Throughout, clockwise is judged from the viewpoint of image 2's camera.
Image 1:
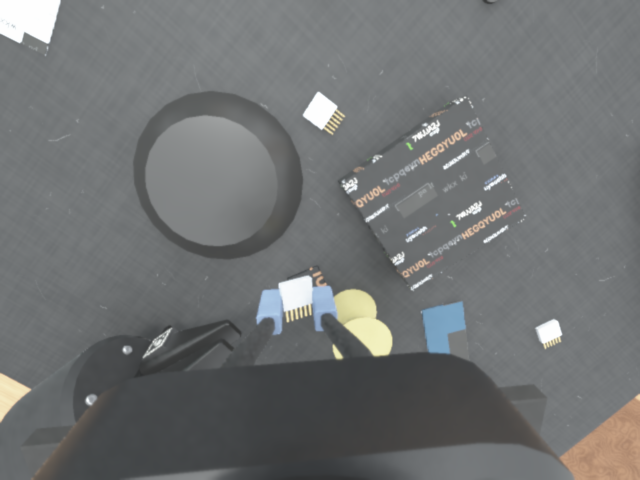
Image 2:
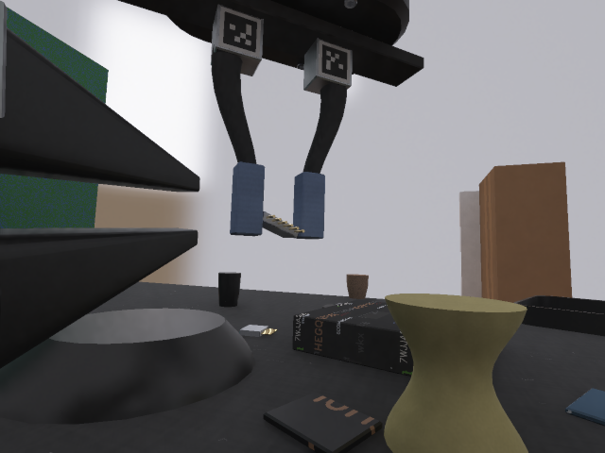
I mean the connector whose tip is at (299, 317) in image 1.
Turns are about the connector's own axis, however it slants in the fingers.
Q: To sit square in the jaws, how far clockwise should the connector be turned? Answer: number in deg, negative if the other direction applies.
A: -21.1
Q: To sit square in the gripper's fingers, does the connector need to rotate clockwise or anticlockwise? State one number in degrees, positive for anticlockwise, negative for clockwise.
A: 21.1
